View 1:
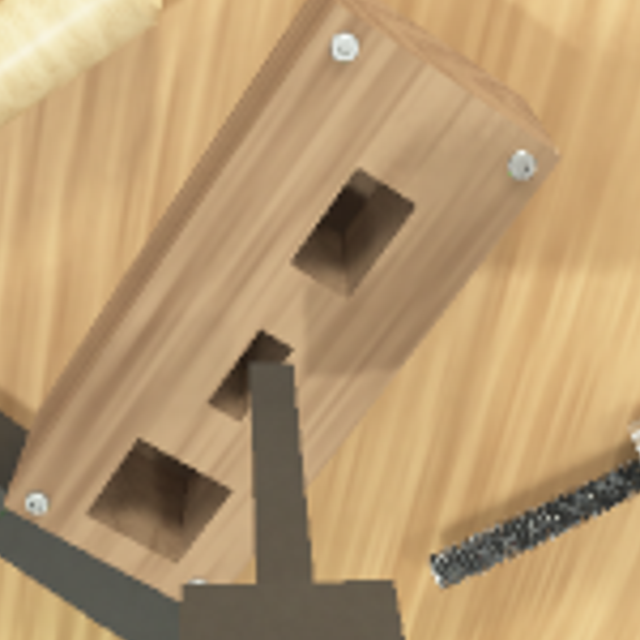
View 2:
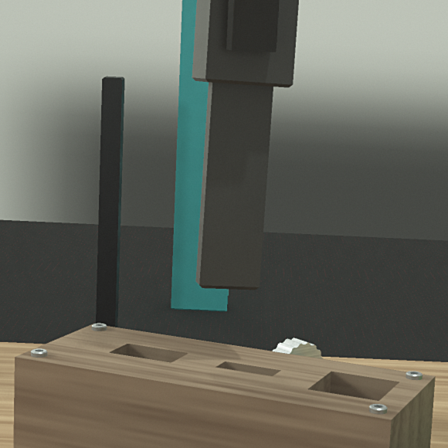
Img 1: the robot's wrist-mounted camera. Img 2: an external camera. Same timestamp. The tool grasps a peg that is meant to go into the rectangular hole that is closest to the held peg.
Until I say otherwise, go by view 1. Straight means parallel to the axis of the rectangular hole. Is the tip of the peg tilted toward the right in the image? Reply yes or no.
no
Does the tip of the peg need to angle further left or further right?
Further right
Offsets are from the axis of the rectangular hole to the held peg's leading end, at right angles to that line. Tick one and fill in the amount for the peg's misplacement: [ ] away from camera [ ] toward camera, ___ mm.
Toward camera, 7.3 mm
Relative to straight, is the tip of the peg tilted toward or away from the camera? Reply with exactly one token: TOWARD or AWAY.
TOWARD
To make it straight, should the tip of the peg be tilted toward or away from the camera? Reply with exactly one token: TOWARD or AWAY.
AWAY
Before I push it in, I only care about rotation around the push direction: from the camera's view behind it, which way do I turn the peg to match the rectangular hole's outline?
Clockwise
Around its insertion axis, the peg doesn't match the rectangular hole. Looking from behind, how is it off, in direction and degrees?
Counter-clockwise by 33°
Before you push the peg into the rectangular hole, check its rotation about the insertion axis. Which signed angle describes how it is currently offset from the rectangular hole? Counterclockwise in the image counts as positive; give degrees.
+33°
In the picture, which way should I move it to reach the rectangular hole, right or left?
left
